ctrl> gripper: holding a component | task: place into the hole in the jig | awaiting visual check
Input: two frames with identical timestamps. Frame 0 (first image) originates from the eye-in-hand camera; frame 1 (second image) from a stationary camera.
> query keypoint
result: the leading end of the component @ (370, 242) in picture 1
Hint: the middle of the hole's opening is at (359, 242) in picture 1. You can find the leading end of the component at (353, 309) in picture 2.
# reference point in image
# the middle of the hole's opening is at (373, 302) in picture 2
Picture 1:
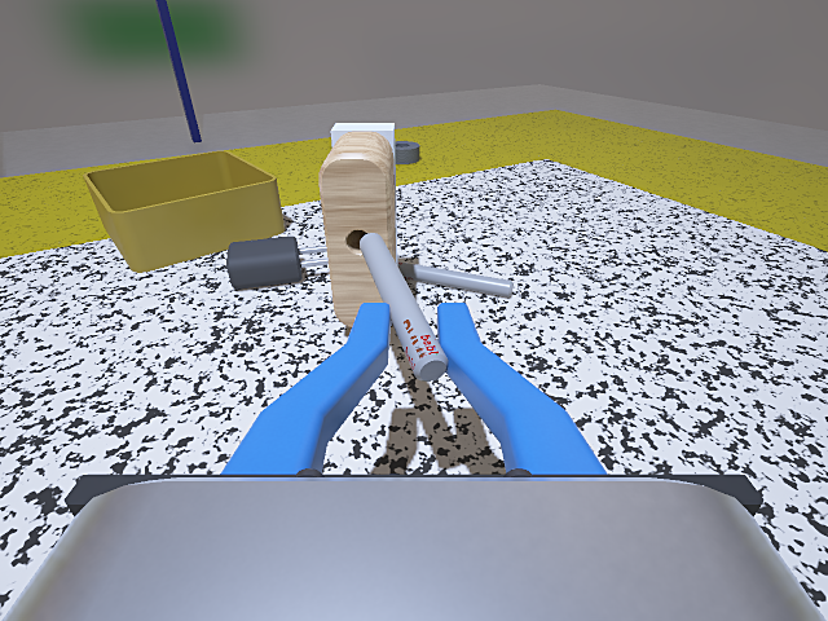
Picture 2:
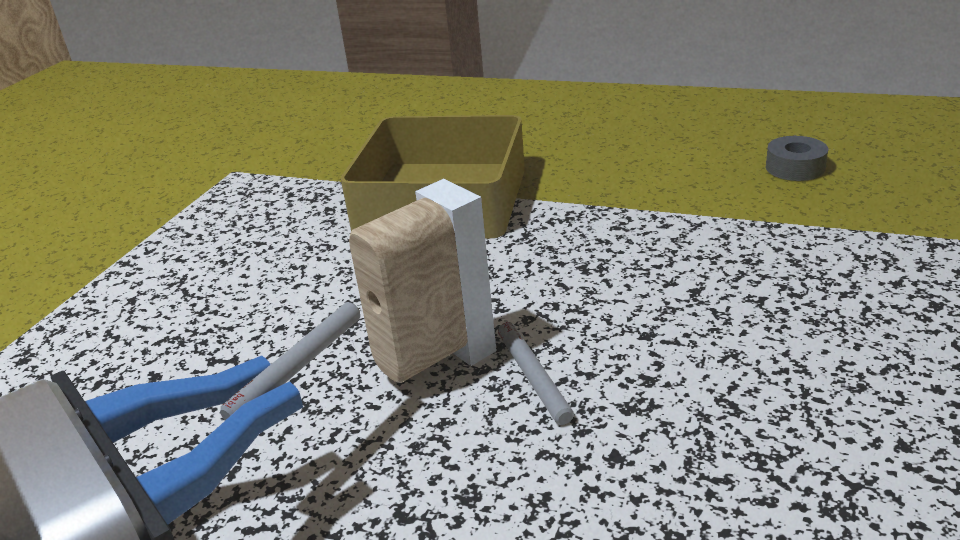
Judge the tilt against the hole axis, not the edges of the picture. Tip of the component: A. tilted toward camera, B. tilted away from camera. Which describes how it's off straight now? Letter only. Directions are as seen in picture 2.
B
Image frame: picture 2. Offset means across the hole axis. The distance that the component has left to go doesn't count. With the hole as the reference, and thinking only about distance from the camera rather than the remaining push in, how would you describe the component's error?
Closer to the camera than the target
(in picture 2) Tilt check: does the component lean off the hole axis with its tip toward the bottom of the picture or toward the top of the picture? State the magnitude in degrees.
Up, 11 degrees
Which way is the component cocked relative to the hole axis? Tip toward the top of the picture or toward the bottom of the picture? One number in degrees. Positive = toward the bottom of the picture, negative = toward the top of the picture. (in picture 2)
-11
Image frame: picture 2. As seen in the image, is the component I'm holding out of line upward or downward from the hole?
upward
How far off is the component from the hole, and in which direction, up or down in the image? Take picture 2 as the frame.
1.2 mm up
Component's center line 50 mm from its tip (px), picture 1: (403, 309)
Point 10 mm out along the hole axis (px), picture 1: (356, 252)
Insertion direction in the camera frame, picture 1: [0.00, -0.55, 0.83]
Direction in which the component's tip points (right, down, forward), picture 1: [-0.29, -0.55, 0.78]
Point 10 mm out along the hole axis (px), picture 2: (356, 311)
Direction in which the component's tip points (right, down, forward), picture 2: [0.55, -0.52, 0.65]
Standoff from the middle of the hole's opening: 14.6 mm
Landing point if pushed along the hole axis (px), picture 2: (379, 296)
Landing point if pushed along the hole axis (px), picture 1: (373, 228)
